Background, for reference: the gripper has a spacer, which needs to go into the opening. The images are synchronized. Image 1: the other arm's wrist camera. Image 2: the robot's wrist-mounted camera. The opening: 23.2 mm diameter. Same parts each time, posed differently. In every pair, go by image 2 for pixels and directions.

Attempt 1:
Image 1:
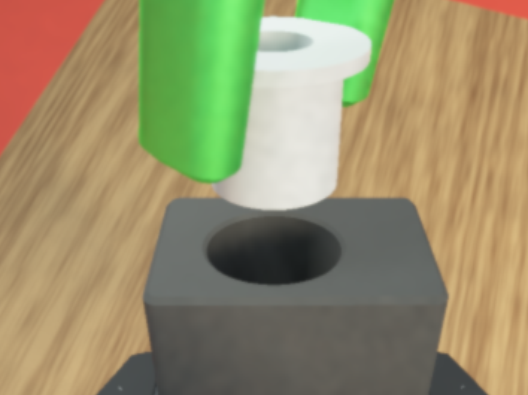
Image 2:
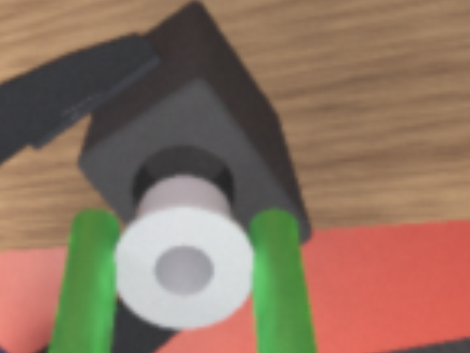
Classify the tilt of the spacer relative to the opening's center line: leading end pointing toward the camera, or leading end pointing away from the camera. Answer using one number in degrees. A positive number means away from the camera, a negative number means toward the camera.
0

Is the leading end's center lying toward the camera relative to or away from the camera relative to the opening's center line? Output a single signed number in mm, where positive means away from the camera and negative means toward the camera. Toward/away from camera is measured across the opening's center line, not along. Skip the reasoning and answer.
0.0

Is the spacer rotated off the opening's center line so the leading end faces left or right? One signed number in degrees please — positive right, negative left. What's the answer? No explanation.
0

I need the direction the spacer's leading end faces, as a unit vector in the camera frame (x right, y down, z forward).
[0.01, -0.47, 0.88]

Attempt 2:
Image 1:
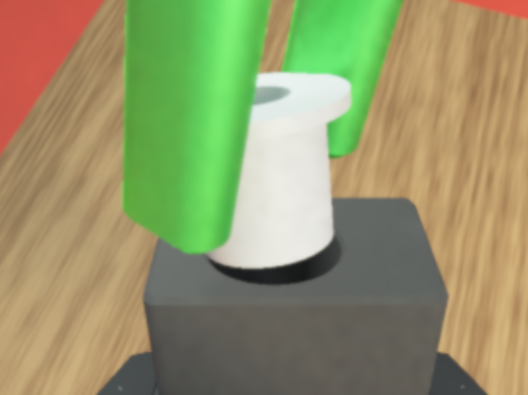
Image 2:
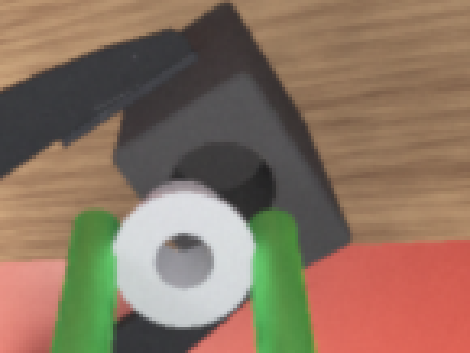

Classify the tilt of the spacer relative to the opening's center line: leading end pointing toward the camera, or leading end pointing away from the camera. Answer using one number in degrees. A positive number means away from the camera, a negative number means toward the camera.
8

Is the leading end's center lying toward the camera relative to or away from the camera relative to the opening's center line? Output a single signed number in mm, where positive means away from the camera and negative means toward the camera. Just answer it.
4.1

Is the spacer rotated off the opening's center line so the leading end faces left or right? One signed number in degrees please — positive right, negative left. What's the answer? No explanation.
-2

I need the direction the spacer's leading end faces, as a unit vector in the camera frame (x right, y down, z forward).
[-0.01, -0.31, 0.95]

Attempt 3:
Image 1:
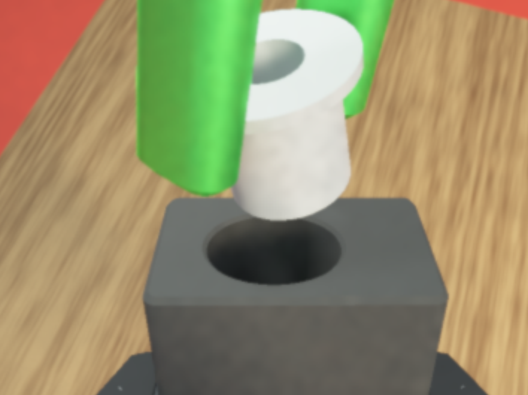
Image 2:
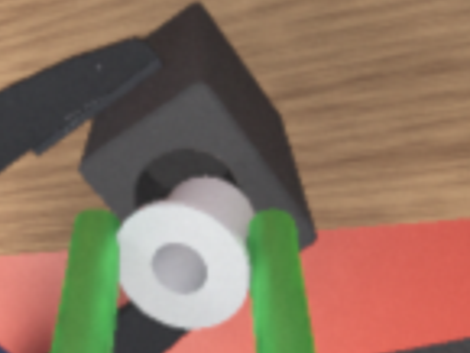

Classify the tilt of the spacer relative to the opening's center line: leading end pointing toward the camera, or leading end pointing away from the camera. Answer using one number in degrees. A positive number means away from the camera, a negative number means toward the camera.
1

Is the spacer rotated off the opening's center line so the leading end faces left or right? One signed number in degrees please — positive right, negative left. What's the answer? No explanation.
18

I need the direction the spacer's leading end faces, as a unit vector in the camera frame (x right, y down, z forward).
[0.31, -0.44, 0.84]
